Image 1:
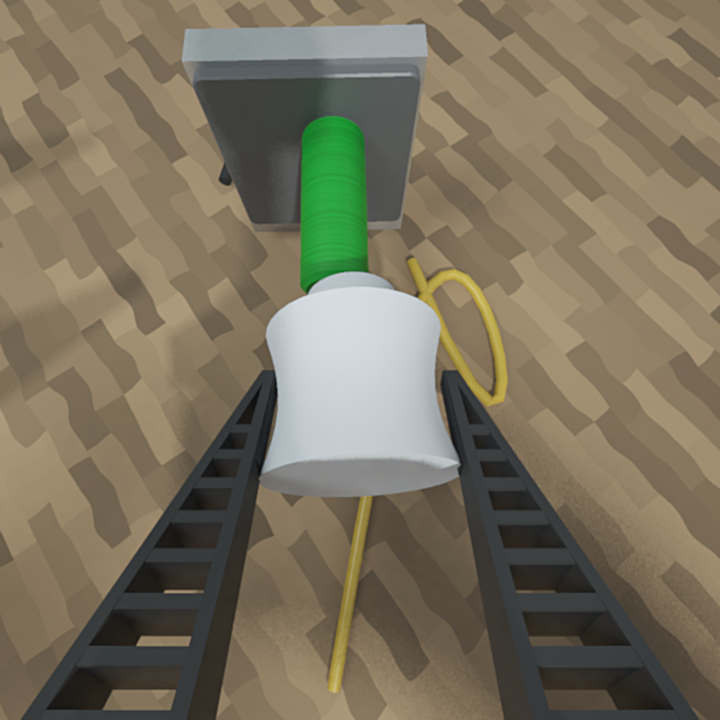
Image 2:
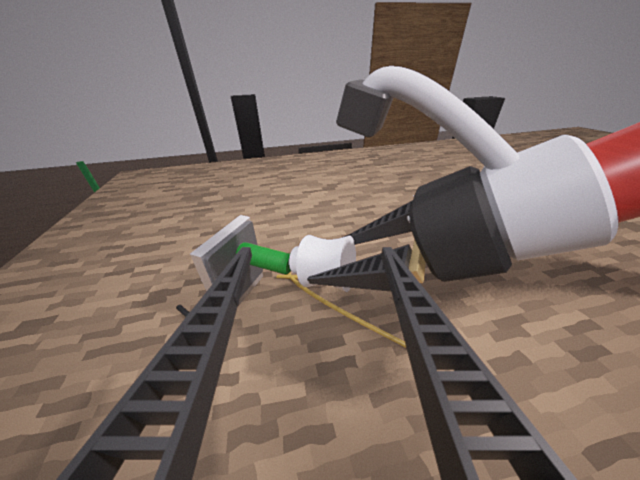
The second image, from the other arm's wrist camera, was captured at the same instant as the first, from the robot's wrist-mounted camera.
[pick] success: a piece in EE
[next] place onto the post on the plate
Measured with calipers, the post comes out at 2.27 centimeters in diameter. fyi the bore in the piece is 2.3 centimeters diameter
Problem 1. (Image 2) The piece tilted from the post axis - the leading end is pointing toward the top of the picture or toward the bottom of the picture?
Down
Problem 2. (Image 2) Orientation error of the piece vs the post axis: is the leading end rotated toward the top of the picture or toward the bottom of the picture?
Down
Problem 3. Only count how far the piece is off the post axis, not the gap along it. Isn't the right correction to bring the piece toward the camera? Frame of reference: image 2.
Yes
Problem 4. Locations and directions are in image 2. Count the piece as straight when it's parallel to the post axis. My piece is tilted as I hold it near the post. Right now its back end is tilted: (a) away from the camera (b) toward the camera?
b
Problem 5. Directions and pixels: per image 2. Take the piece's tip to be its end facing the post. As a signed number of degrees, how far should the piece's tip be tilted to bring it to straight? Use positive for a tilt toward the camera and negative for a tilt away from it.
+7°
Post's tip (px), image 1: (334, 291)
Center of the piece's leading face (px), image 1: (351, 299)
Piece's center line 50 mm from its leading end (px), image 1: (360, 455)
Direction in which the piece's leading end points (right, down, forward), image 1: [-0.05, -0.89, 0.45]
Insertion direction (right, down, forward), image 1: [-0.02, -0.96, 0.27]
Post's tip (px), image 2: (290, 264)
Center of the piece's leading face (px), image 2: (296, 260)
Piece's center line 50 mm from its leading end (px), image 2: (342, 263)
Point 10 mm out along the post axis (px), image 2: (299, 267)
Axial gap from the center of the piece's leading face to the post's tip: 4.5 mm
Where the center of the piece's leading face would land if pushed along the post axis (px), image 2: (292, 259)
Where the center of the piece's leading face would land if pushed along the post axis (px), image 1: (351, 286)
